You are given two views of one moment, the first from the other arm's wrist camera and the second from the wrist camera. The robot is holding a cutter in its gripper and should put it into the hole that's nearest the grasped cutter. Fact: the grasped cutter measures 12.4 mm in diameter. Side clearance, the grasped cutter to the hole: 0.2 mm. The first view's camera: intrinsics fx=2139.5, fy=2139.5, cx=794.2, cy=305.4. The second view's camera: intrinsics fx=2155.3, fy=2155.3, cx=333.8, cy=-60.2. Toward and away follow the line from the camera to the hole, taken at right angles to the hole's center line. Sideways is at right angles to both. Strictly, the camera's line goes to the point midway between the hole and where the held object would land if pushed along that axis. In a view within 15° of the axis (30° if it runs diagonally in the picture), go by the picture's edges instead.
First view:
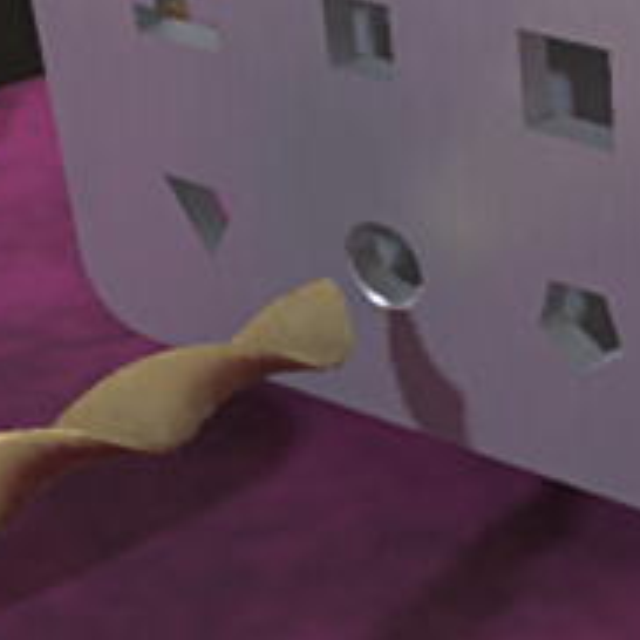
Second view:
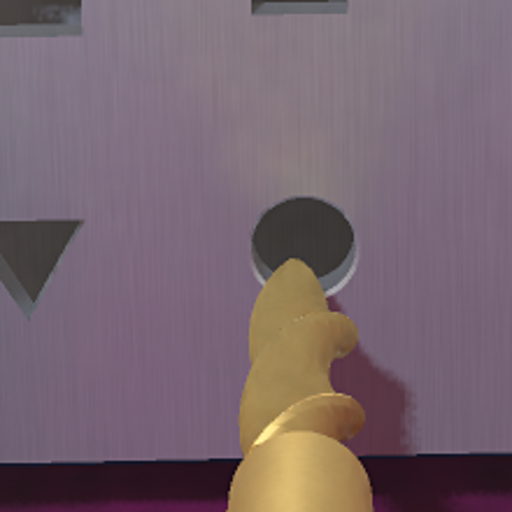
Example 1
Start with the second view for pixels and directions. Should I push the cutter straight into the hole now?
No. Tilt the cutter's tail end 8° farther from the camera, pivoting on its leading end. Shift the cutter 3 mm closer to the camera. Then guide it straight in.
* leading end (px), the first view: (335, 319)
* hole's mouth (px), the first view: (383, 265)
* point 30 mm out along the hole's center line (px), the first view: (239, 362)
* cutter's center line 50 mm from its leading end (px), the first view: (60, 451)
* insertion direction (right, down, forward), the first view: [0.49, -0.44, 0.75]
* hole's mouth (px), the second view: (303, 248)
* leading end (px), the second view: (304, 308)
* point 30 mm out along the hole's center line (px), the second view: (305, 345)
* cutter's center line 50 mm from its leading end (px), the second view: (301, 437)
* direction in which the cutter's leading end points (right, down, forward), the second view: [-0.01, -0.07, 1.00]
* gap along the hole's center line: 11 mm
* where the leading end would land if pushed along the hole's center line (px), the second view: (303, 274)
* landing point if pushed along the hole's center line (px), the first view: (385, 285)
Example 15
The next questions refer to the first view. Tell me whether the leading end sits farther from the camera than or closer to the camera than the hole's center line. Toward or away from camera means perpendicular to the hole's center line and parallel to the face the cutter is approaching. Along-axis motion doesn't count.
farther
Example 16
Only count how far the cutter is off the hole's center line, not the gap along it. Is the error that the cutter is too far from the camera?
Yes
